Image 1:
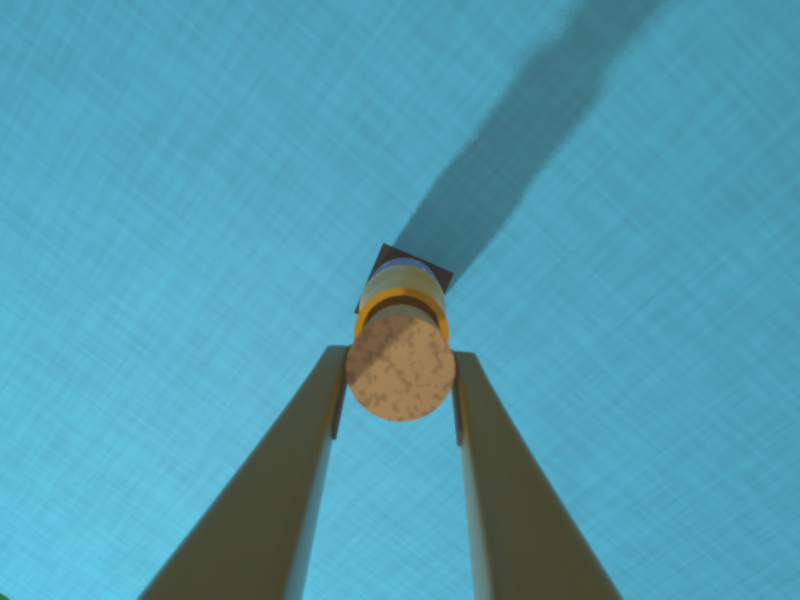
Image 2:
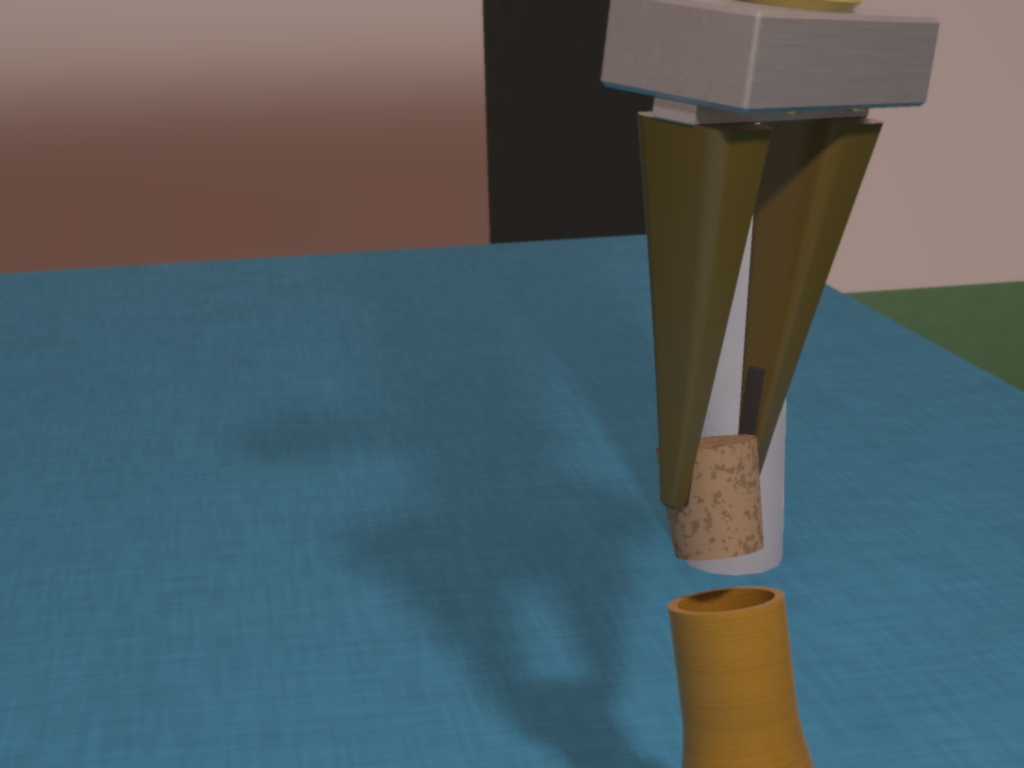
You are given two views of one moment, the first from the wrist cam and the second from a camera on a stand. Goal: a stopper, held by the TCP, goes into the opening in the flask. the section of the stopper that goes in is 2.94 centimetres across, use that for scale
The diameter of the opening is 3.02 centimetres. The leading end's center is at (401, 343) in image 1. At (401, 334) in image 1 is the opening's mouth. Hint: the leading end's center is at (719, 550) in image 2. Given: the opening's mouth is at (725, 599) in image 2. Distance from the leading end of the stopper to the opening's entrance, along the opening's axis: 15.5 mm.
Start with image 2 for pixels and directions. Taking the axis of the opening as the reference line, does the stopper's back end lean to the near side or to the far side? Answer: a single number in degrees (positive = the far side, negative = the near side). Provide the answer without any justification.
+0.3
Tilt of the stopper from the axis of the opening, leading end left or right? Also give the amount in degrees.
0.0°
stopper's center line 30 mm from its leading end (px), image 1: (400, 366)
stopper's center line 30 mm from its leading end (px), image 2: (707, 454)
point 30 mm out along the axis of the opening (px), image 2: (714, 504)
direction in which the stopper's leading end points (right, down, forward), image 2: [0.13, 0.99, 0.07]
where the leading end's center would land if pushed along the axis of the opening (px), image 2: (725, 599)
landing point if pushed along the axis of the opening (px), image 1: (401, 334)
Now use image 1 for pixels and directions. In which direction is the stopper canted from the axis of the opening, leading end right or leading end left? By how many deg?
left, 0.3°
